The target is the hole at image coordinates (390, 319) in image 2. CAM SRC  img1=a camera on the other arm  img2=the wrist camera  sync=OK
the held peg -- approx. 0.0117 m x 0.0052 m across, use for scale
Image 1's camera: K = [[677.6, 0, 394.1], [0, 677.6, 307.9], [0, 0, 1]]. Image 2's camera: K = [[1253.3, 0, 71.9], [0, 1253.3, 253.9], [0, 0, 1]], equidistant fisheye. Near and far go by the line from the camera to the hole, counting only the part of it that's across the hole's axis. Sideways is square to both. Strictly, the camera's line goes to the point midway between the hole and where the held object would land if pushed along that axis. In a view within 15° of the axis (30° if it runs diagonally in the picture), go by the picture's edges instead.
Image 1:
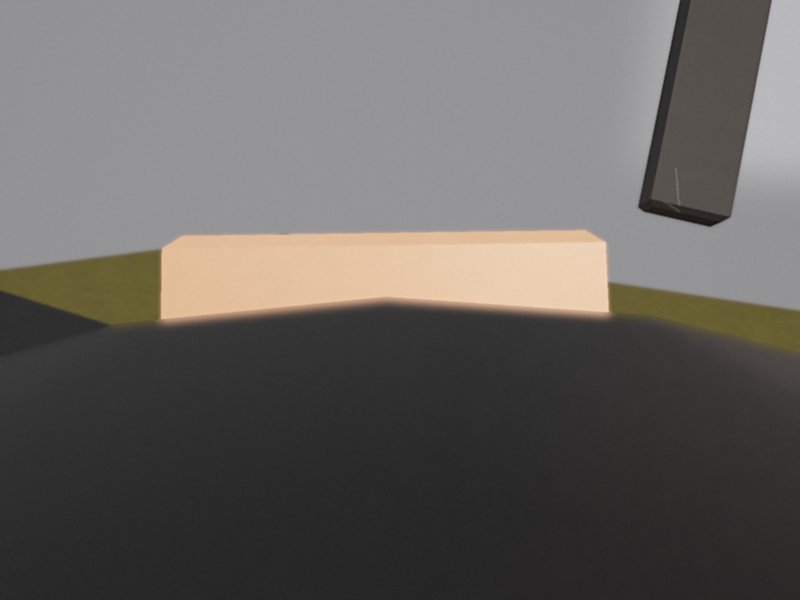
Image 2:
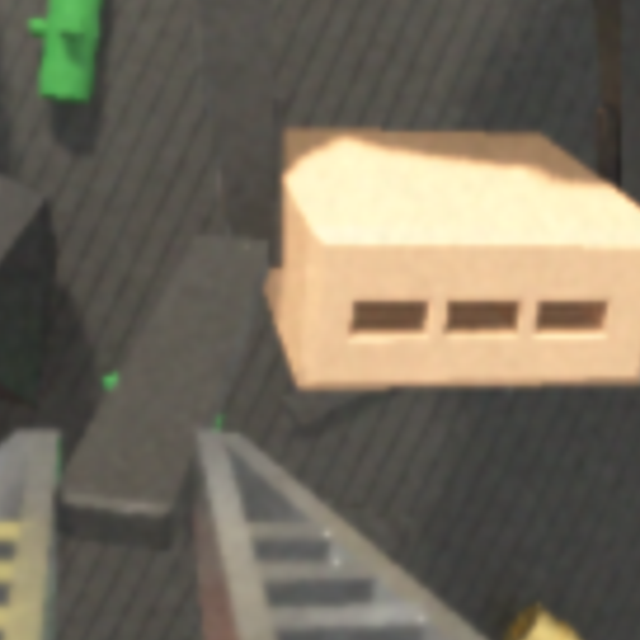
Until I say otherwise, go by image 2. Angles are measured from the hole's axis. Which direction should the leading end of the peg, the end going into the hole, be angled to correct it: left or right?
left
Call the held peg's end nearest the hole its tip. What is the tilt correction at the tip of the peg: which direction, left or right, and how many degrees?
Left, 12°
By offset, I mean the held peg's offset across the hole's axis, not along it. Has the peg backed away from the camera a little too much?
No
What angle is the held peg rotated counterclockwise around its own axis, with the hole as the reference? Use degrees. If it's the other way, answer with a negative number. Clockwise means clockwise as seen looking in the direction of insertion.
0
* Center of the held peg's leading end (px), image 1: (682, 217)
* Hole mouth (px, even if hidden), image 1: (489, 246)
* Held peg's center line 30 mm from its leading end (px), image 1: (719, 26)
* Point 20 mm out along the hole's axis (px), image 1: (486, 128)
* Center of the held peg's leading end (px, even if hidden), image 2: (234, 251)
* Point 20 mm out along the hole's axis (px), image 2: (418, 370)
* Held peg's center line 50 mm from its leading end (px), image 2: (174, 384)
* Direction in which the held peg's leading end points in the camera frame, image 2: [0.26, -0.32, 0.91]
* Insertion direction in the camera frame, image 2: [0.02, -0.33, 0.94]
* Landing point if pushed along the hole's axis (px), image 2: (232, 247)
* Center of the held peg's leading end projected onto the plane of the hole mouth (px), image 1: (682, 229)
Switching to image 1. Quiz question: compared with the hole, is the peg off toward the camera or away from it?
Toward it
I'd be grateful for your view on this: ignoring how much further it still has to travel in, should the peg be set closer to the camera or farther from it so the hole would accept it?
farther
